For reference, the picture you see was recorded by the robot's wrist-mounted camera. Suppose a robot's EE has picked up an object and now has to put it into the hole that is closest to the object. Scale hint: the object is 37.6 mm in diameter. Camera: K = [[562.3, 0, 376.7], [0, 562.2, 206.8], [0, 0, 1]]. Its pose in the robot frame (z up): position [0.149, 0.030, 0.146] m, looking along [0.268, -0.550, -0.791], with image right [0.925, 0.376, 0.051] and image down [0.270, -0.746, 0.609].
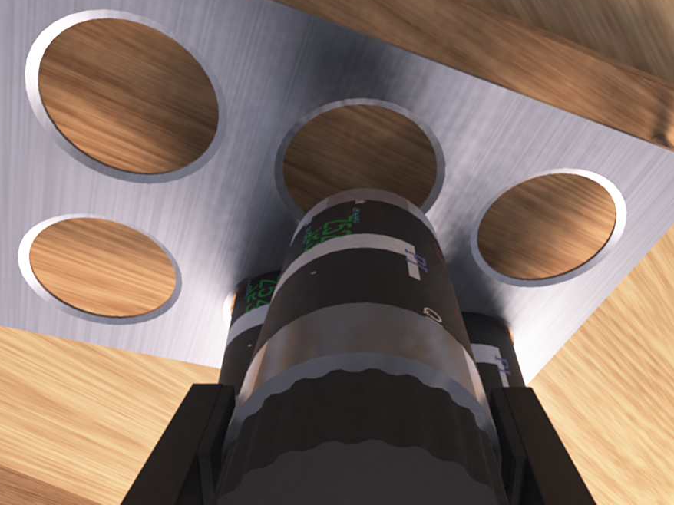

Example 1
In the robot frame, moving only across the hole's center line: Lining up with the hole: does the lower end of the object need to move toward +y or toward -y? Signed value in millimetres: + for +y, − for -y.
15

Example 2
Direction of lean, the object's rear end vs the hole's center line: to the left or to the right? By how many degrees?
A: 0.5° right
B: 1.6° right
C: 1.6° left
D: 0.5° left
C

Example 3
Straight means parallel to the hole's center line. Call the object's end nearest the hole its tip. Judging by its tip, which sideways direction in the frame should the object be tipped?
Left

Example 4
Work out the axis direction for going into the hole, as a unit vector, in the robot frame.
[0.00, 0.00, -1.00]

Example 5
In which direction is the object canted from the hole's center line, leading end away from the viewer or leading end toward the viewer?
away

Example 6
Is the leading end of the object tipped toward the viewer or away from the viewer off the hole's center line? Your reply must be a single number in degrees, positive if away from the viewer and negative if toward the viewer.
18.6

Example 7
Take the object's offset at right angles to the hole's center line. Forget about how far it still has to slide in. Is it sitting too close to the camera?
No

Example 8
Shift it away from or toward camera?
Toward

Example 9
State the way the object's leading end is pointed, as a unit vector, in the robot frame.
[0.15, -0.28, -0.95]

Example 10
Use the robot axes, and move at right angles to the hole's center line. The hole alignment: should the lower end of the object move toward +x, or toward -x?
-x

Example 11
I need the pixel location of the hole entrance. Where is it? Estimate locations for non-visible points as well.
[360, 175]

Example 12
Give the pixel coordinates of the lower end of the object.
[365, 256]

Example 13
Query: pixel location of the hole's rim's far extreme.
[363, 234]

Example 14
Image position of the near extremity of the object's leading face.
[363, 193]

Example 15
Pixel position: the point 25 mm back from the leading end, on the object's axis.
[364, 305]

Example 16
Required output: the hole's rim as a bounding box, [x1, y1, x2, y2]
[282, 106, 437, 234]

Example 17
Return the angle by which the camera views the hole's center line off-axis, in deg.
34.4

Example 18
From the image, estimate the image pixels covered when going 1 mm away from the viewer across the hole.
3.3

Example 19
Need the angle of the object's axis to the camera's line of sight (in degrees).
24.2

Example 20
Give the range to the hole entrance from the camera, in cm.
14.2 cm

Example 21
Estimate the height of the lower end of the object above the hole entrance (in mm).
13

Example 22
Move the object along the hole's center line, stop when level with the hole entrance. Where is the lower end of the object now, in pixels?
[363, 225]
